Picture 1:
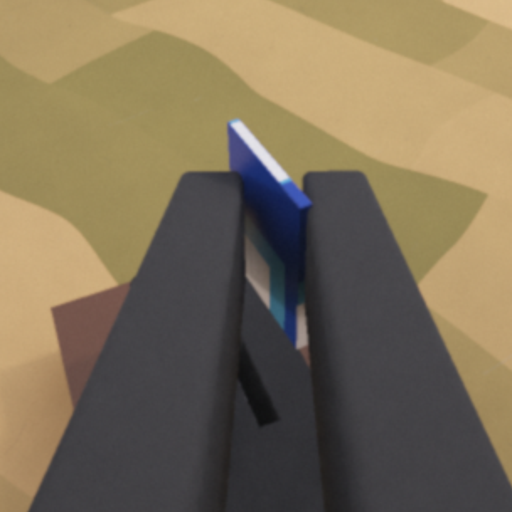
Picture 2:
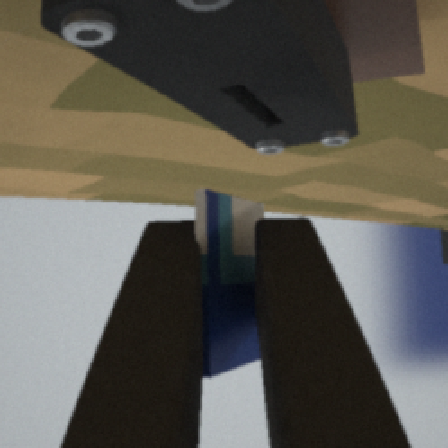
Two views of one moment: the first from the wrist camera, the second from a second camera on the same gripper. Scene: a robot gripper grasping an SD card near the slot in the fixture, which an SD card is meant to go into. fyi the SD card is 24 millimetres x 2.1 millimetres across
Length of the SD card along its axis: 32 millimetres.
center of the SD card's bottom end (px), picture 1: (268, 299)
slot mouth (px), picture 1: (243, 366)
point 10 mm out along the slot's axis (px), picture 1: (240, 333)
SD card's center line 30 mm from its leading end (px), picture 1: (266, 169)
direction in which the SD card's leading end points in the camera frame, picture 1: [0.01, 0.81, 0.59]
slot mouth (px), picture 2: (256, 108)
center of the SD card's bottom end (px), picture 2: (233, 197)
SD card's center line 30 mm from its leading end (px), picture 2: (237, 356)
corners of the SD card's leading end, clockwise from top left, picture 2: (194, 189), (205, 188), (264, 203), (255, 204)
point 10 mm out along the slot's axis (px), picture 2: (260, 158)
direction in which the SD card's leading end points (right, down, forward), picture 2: [-0.02, -1.00, -0.01]
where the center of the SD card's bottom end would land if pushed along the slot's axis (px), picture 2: (227, 113)
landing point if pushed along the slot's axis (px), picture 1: (272, 356)
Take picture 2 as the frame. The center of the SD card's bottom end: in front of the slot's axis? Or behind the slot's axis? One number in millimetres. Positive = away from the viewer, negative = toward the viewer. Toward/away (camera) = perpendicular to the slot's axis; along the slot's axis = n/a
1.9
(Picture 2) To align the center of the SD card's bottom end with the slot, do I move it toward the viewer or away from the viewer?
toward
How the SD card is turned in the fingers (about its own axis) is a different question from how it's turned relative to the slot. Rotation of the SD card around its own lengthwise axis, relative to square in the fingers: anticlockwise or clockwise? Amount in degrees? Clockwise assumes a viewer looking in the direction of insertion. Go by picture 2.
anticlockwise, 28.1°
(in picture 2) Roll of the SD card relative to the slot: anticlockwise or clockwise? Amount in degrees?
anticlockwise, 5.7°
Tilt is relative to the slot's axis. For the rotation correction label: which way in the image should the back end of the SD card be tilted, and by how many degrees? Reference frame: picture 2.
Right, 2.3°
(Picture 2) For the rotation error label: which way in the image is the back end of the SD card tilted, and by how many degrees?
Left, 2.3°
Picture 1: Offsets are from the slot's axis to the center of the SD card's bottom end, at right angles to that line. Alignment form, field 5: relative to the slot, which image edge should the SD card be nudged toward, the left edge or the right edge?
Left edge
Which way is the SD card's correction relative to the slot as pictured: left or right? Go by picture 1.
Left
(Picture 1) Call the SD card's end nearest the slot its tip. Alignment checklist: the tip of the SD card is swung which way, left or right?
left
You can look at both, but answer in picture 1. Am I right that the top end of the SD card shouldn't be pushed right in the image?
Yes
